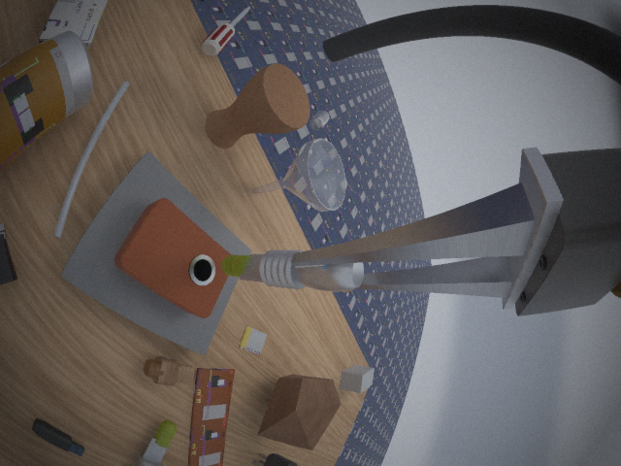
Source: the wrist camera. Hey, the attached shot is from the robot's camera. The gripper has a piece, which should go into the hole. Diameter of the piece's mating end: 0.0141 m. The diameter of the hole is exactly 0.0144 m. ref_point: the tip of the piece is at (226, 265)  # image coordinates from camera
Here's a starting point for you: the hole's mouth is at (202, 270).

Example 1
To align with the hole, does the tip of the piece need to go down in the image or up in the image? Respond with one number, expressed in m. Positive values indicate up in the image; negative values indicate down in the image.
-0.0045
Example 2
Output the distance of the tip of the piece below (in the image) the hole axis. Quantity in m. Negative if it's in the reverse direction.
-0.0045
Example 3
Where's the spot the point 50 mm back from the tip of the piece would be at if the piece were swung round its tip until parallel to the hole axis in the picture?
(281, 267)
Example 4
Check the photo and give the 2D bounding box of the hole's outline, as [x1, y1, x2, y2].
[193, 259, 211, 280]
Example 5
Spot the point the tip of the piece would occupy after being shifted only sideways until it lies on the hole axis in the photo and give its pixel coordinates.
(210, 270)
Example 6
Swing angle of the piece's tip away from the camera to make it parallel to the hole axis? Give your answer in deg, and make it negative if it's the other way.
1
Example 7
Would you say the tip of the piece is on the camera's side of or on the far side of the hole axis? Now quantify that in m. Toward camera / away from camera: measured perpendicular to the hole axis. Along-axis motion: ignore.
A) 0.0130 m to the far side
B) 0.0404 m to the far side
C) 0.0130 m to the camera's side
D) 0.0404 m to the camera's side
A
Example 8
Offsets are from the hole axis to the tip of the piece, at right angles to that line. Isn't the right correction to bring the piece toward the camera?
Yes
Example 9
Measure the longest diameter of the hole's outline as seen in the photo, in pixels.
21 px
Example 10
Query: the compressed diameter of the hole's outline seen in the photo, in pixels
18 px
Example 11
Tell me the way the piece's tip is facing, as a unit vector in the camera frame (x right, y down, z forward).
[-0.83, 0.02, 0.55]
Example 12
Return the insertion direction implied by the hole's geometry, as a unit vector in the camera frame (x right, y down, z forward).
[-0.82, 0.04, 0.57]
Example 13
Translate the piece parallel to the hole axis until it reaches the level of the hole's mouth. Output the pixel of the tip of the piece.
(218, 264)
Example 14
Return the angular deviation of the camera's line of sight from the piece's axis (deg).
38°
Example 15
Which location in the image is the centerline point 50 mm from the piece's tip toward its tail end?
(283, 268)
